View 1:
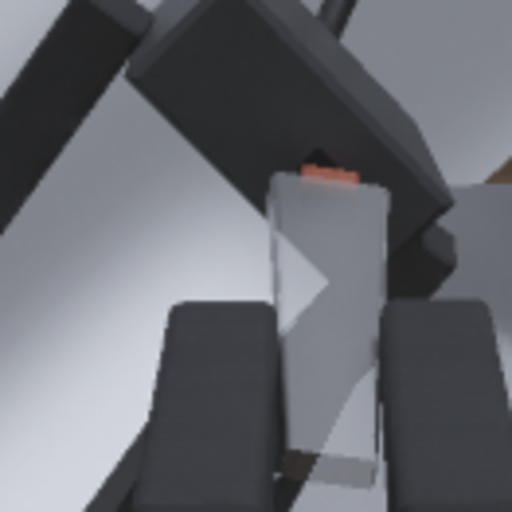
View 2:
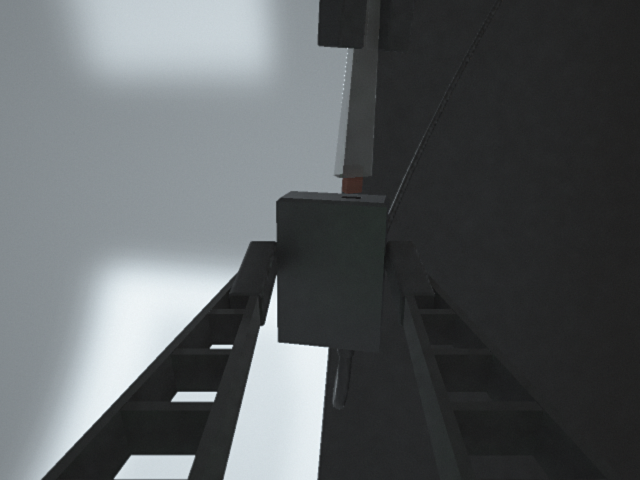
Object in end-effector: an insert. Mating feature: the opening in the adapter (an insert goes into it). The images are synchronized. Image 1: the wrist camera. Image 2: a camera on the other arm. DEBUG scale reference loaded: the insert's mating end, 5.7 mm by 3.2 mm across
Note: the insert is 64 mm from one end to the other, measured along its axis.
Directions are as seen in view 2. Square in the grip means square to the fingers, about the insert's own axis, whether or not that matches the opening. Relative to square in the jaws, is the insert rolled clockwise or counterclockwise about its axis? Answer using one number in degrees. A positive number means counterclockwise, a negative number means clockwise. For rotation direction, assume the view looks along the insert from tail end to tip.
-9
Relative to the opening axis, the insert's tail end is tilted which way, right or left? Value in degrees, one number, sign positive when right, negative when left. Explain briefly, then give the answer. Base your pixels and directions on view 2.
Tip at [351, 191]
30 mm back along its center line: [359, 93]
If it were straight, that would be at [354, 93]
The difference has a component of 4.5 px right
At about 3.34 px/mm, that's 4.5 / 3.34 = 1.3 mm
Its tail end leans asin(1.3 / 30) = 2° that way, so its tip points left
So: +2
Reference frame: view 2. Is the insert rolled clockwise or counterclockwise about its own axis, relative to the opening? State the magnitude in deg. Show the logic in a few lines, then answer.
Across its tip, its midline runs from [343, 192] to [359, 191]
Matched to the opening, that would run from [342, 190] to [360, 192]
So it's rolled about 38° counterclockwise
So: counterclockwise, 38°
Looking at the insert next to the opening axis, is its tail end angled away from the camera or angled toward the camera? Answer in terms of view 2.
toward
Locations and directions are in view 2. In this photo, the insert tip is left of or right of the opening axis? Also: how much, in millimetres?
0.0 mm
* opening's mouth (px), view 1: [326, 179]
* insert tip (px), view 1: [327, 182]
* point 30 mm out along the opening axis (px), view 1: [341, 250]
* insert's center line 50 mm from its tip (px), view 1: [329, 388]
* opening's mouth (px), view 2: [351, 197]
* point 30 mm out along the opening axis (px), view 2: [354, 99]
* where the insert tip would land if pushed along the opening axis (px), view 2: [351, 197]
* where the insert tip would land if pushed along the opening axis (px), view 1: [326, 178]
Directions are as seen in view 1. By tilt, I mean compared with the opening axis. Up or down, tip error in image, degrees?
Up 7°
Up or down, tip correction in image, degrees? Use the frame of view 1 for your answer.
Down 7°
